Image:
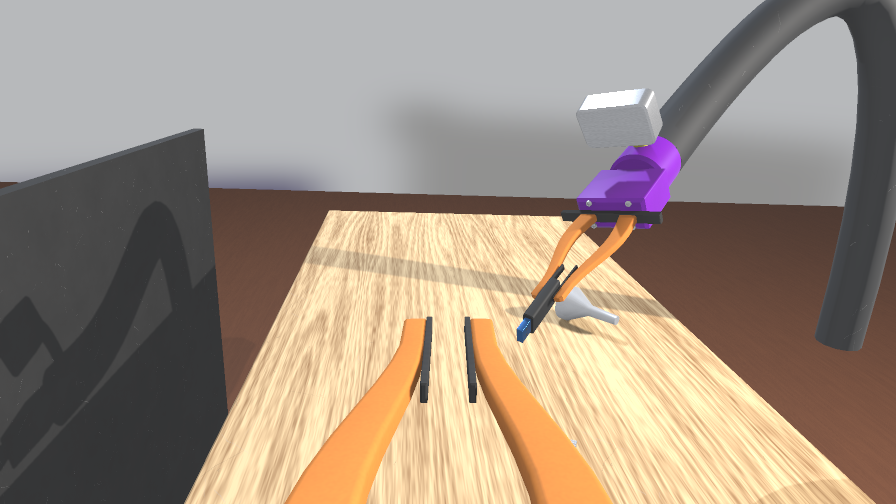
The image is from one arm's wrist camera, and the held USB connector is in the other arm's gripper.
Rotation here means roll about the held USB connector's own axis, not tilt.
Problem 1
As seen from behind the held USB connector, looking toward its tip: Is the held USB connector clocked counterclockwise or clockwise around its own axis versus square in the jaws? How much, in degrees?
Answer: 17.7 deg counterclockwise

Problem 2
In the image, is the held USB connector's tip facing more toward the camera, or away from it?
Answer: toward
